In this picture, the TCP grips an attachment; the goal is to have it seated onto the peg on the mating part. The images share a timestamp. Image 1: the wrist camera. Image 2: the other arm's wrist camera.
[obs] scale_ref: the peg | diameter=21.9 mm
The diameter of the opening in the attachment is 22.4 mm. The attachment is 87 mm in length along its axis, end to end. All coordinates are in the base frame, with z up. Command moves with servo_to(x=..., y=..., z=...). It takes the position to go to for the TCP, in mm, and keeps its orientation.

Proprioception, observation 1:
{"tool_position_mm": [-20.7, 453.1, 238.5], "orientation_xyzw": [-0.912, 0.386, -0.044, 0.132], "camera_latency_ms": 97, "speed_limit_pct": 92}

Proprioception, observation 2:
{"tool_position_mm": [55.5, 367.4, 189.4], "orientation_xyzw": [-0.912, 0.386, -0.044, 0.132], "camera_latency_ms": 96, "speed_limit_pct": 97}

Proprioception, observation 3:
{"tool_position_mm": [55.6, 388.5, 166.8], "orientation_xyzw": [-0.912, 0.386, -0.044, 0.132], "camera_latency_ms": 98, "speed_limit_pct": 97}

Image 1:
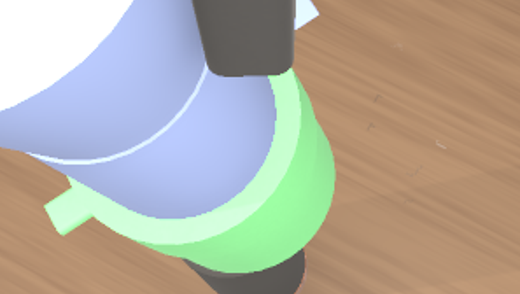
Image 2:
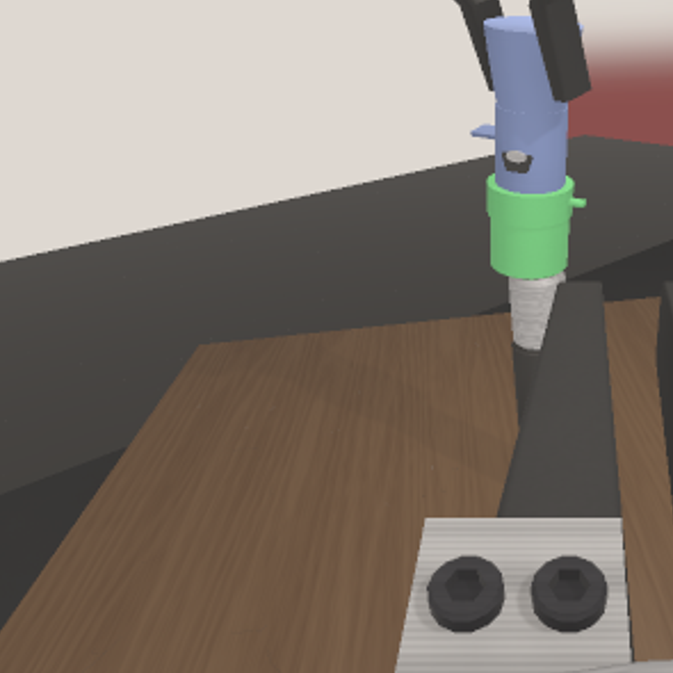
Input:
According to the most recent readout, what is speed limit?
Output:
97%
